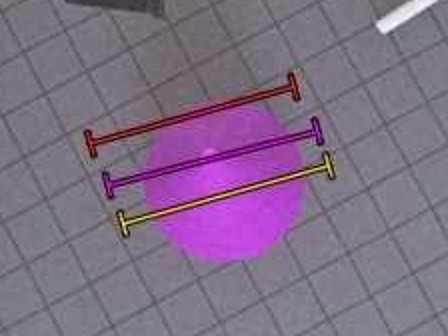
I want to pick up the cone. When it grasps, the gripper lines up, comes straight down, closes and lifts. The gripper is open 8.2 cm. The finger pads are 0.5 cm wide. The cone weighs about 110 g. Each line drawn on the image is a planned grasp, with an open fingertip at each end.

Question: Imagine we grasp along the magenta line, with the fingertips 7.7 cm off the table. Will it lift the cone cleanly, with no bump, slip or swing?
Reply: Yes
